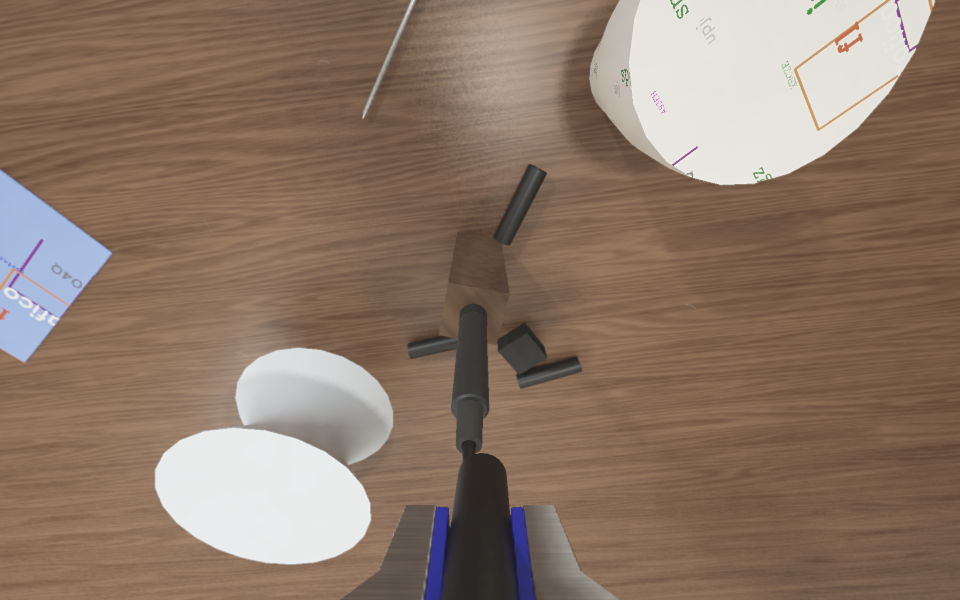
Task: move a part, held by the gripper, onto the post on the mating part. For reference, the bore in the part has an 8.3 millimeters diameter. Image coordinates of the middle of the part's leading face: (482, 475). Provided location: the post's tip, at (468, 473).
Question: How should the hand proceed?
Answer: Swing the part's tail end 22° away from the viewer, pivoting on its leading end. Move the part 3.1 mm to the left and 6.1 mm away from the viewer. Then push it straight on.

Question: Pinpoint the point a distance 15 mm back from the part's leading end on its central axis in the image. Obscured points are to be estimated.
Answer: (480, 524)

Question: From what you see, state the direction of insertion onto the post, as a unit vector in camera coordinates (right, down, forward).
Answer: [0.00, -0.45, 0.89]

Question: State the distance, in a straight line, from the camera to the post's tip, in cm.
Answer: 9.5 cm

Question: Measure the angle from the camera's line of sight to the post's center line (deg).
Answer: 52

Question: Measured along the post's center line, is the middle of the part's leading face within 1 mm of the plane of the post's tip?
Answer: no

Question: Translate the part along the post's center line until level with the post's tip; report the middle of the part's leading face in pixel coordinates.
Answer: (482, 455)
